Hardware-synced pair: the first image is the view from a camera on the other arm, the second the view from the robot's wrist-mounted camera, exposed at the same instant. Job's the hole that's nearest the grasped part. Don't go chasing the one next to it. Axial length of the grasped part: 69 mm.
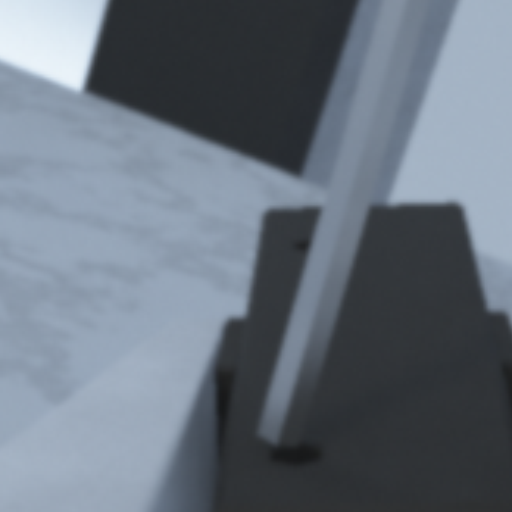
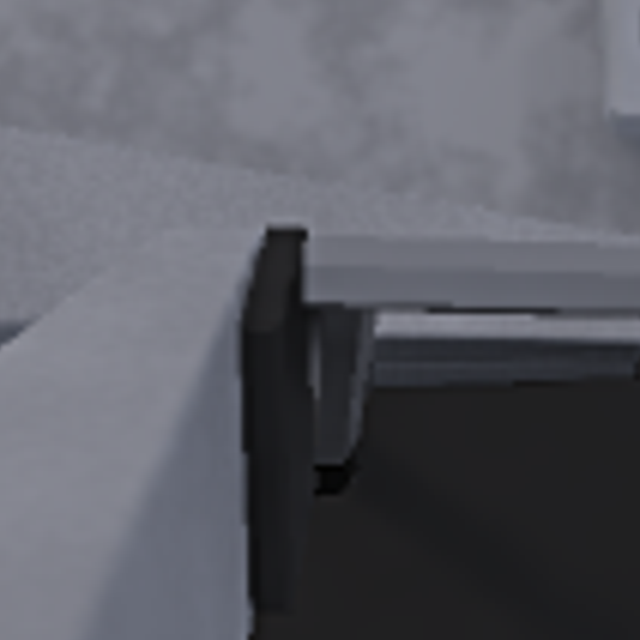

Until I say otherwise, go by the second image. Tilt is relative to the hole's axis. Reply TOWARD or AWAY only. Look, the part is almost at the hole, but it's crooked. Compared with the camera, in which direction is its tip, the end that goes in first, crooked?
AWAY
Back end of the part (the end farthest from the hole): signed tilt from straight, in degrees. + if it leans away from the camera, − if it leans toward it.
-18°
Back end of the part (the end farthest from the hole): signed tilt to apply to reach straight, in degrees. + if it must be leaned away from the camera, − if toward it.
18°
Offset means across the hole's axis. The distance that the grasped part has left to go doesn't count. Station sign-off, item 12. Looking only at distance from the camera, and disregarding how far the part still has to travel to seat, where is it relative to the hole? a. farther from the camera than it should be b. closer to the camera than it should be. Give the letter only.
a
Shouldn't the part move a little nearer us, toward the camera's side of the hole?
Yes
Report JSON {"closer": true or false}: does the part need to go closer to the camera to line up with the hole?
{"closer": true}
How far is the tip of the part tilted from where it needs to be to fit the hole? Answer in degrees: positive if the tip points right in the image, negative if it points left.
-2°
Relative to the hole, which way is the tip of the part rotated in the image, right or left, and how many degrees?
Left, 2 degrees
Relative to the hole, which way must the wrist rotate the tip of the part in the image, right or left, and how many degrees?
Right, 2 degrees
